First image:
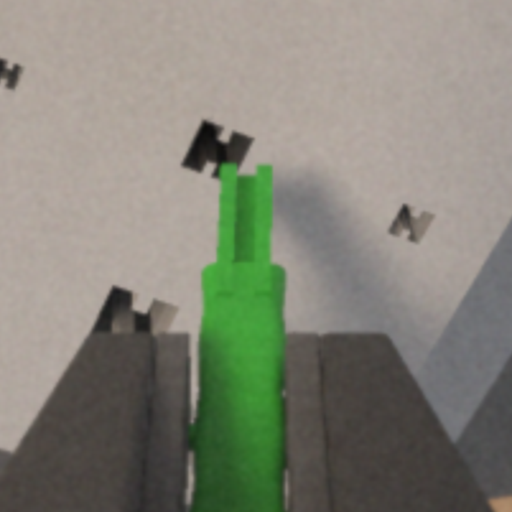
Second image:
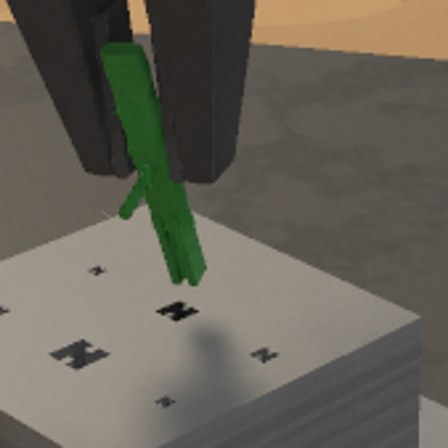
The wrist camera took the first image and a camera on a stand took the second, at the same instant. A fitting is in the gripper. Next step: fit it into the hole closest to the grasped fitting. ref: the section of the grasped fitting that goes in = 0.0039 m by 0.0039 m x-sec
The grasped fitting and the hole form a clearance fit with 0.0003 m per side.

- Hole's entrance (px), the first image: (217, 152)
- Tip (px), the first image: (246, 181)
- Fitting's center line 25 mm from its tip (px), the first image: (239, 465)
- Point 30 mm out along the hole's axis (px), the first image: (246, 380)
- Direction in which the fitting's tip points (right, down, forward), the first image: [0.02, -0.66, 0.75]
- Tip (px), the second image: (189, 276)
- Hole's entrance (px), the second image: (177, 311)
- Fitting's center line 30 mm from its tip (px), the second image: (139, 108)
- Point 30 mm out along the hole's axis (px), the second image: (171, 117)
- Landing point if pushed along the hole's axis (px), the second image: (190, 312)
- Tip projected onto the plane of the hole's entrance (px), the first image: (240, 147)

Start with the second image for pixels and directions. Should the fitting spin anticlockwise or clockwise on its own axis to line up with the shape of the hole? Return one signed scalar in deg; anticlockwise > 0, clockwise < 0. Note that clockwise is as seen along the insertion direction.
-25

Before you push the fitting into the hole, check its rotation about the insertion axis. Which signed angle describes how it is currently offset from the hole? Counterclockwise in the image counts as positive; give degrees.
+25°

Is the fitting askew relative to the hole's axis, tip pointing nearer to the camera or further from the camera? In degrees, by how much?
Further, 13 degrees

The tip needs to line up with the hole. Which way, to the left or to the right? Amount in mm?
Left, 1.9 mm

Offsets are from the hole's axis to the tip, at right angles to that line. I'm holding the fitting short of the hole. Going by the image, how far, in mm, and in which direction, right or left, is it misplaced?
1.9 mm, right

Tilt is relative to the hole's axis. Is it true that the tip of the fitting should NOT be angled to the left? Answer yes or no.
no

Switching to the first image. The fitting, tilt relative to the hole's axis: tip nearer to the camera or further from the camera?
Nearer

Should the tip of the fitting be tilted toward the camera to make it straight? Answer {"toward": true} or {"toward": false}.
{"toward": false}
